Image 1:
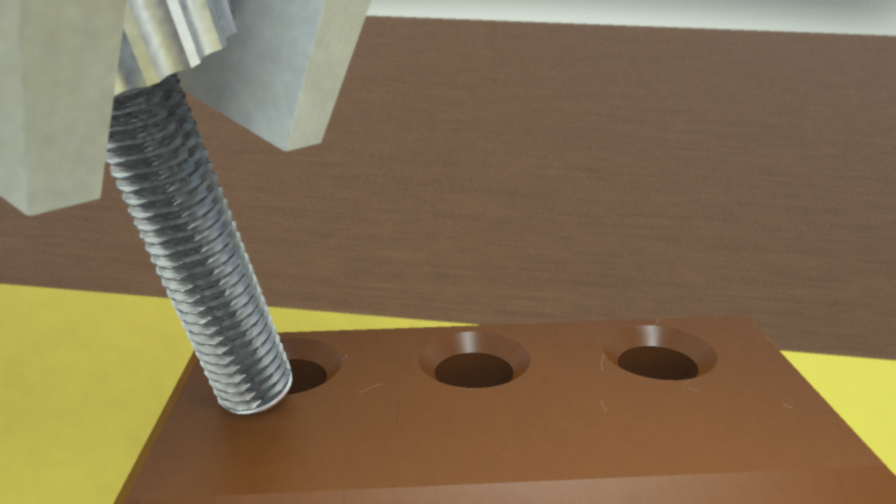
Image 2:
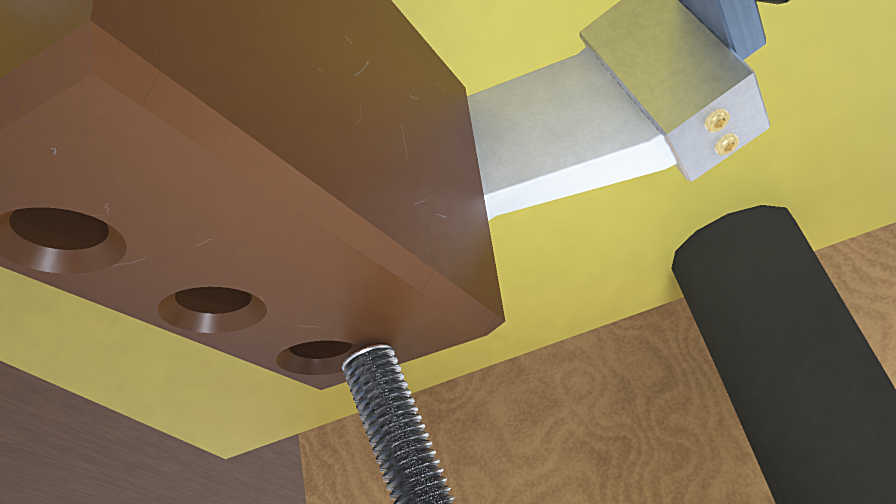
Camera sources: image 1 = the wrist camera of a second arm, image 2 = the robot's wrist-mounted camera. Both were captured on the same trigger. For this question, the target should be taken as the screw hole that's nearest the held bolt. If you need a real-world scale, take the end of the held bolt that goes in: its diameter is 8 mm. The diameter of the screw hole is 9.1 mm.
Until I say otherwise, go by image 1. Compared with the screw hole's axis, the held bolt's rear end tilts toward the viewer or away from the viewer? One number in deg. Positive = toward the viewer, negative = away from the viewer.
+11

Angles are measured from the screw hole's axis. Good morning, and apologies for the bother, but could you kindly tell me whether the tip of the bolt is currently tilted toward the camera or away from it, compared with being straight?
Away

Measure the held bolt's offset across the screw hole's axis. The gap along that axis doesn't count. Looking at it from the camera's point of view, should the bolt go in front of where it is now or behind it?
behind

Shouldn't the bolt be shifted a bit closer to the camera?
No

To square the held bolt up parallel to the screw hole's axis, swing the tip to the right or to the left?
left

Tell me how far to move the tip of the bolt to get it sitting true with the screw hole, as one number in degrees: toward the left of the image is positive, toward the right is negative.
12°
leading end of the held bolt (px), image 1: (256, 388)
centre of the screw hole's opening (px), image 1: (285, 365)
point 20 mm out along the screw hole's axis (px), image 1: (267, 195)
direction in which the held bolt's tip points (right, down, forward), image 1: [0.15, 0.80, 0.58]
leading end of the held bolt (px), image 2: (366, 356)
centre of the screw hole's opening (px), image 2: (321, 358)
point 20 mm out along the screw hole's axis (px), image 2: (326, 500)
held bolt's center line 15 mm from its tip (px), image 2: (405, 454)
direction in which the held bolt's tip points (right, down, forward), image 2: [-0.39, -0.81, 0.44]
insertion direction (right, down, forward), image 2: [-0.12, -0.86, 0.49]
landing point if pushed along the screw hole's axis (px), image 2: (366, 349)
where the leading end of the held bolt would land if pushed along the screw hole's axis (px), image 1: (258, 397)
